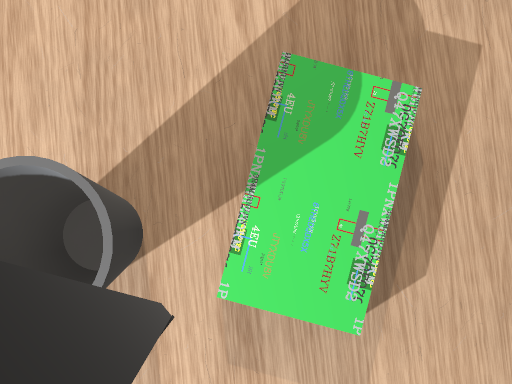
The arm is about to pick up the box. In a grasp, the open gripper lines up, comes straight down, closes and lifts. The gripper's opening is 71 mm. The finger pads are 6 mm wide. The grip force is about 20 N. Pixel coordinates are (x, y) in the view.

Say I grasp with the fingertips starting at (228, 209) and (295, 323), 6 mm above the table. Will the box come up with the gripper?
No
